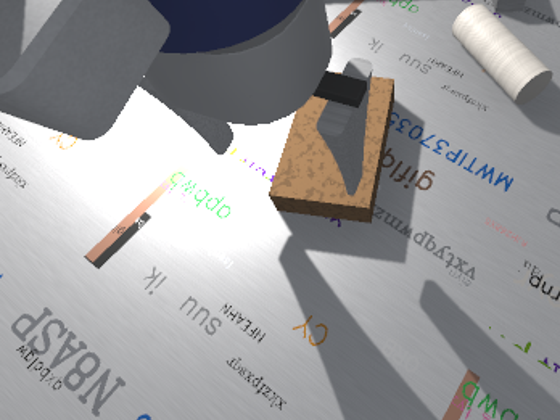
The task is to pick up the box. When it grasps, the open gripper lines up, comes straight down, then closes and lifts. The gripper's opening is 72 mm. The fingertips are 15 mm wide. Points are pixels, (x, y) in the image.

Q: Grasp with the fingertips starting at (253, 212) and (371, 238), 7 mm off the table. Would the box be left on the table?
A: Yes
